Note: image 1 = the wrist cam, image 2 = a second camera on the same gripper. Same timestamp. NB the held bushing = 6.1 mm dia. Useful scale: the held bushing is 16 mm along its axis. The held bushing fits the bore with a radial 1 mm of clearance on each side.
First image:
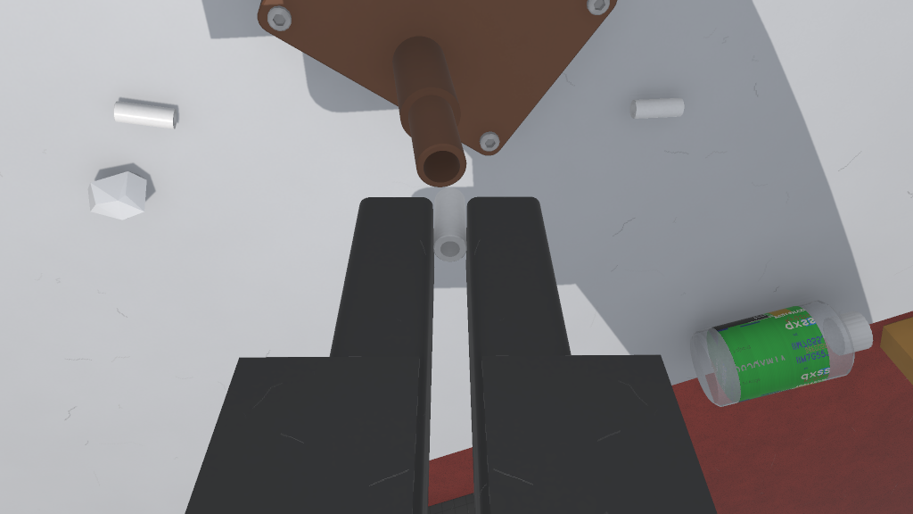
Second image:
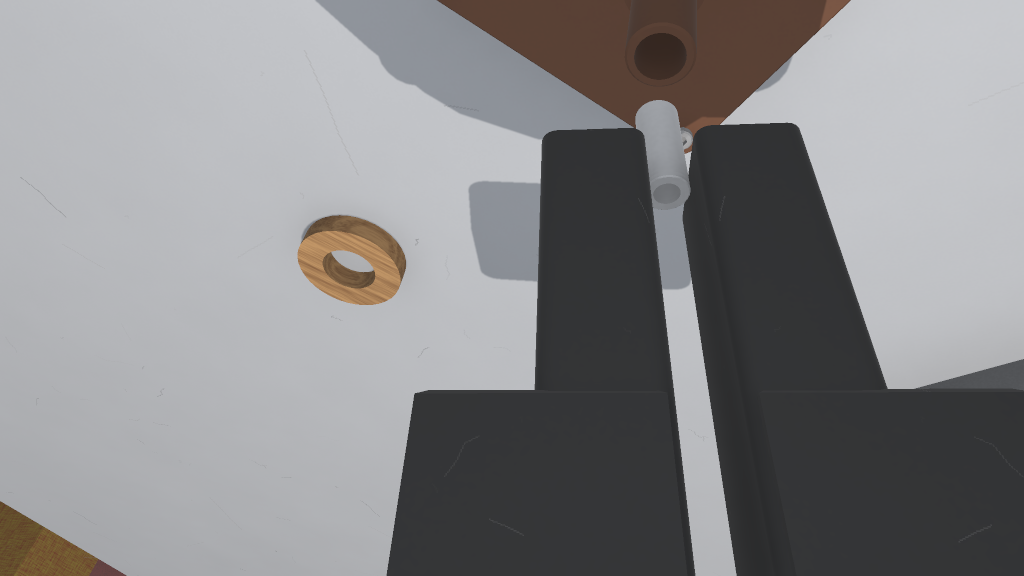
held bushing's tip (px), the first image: (449, 200)
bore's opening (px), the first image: (441, 166)
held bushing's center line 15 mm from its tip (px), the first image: (450, 244)
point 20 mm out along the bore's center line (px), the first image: (453, 219)
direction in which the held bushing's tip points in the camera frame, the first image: [-0.01, -0.60, 0.80]
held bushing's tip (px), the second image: (656, 117)
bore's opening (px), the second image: (660, 56)
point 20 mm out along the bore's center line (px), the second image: (655, 131)
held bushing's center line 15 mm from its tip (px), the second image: (665, 186)
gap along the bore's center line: 15 mm
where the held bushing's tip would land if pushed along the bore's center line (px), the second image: (660, 63)
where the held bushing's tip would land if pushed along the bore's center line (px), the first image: (441, 162)

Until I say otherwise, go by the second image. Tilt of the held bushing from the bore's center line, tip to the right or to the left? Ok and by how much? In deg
left, 7 degrees

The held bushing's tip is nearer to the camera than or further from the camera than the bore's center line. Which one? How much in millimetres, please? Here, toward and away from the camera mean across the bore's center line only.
further, 1 mm

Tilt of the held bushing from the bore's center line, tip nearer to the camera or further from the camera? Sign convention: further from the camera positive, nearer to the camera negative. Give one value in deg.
-2
